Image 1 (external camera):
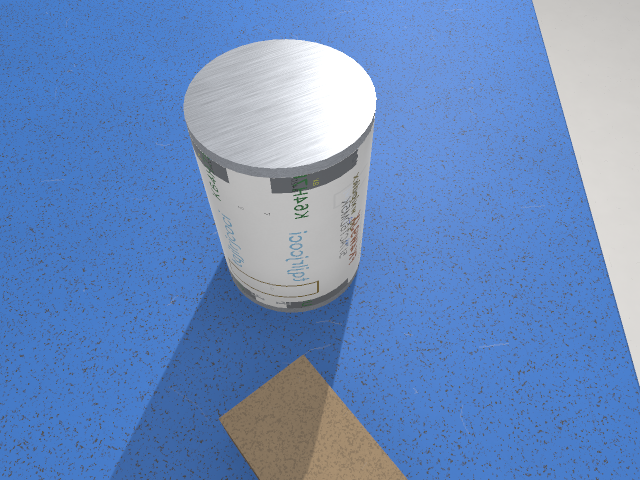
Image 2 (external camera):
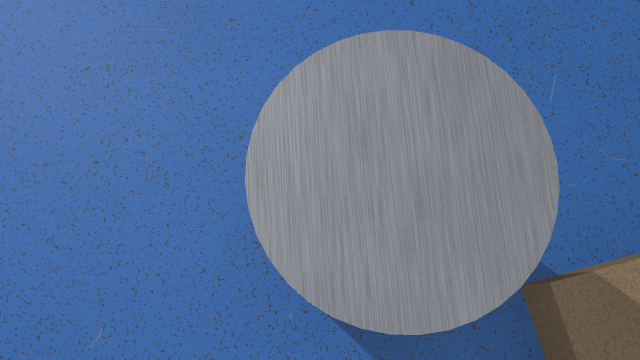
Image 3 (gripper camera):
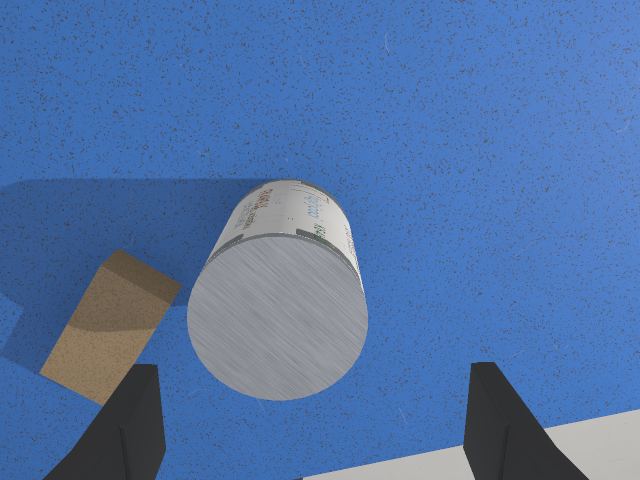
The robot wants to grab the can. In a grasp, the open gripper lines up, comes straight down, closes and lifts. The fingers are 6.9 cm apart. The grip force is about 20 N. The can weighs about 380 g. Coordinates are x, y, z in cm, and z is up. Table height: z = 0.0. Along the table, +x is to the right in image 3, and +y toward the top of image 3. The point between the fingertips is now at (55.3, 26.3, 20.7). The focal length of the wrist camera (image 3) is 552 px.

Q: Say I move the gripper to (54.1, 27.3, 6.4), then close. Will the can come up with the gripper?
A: No
